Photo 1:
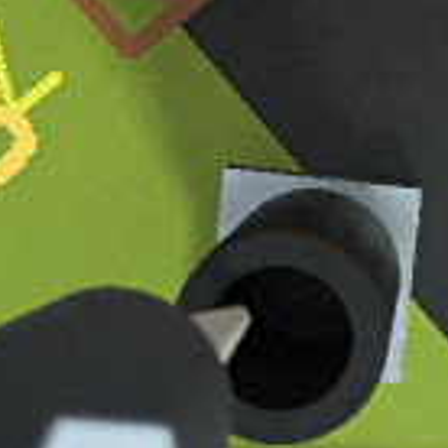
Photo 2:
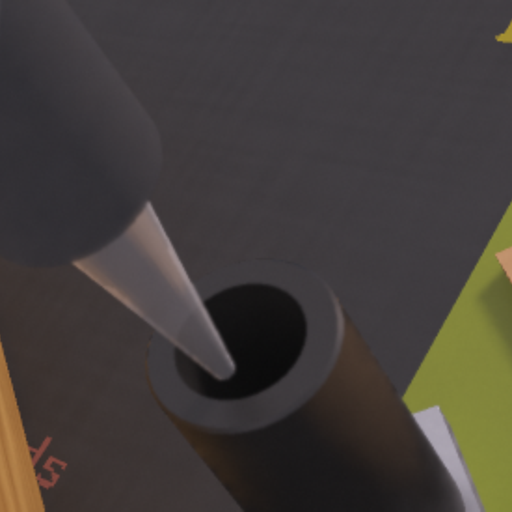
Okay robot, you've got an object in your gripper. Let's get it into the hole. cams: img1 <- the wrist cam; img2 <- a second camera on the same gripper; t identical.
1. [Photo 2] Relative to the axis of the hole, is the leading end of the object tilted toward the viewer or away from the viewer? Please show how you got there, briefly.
If it were straight, the object would be seen about 41° from end-on
It's seen about 35° from end-on
Its back end leans 41 - 35 = 6° toward the viewer, so its leading end points away from the viewer
=> Away

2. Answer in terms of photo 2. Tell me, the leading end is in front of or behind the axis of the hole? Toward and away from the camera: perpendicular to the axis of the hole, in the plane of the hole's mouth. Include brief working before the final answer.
Photo 2: leading end at [224, 369], hole at [238, 340]
Photo 1: leading end at [238, 317], hole at [279, 338]
Let g be the gap along the axis, d the offset away from photo 2's camera, and s the offset to the right in photo 2
s ≈ -2.9 mm
In photo 2 it looks -1.5 mm out along the axis: 0.67 g + 0.74 d + 0.01 s = -1.5
In photo 1 it looks 0.0 mm out along the axis: 0.23 g - 0.6 d + 0.76 s = 0.0
Solving: g = 1.3 mm, d = -3.2 mm
=> In front
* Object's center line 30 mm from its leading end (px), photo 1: [135, 390]
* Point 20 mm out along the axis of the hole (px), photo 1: [252, 388]
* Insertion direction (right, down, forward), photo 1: [-0.03, -0.08, 1.00]
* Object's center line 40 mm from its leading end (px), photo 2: [36, 142]
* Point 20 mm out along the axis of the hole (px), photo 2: [150, 217]
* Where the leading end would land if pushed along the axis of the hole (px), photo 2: [229, 376]
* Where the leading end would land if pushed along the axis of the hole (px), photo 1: [240, 315]

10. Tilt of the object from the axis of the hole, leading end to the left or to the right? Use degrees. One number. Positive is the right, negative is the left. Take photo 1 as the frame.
7
